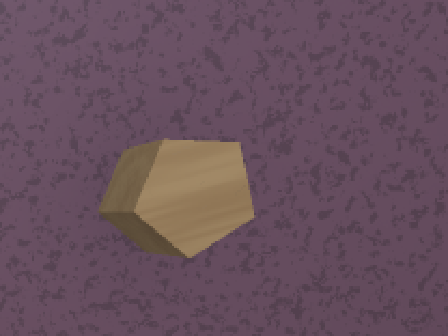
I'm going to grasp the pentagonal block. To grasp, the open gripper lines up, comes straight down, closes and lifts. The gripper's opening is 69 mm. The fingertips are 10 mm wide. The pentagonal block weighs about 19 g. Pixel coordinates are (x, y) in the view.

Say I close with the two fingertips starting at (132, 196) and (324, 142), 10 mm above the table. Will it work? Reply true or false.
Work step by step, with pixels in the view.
Way in: a finger hits the pentagonal block at (150, 185).
Answer: false
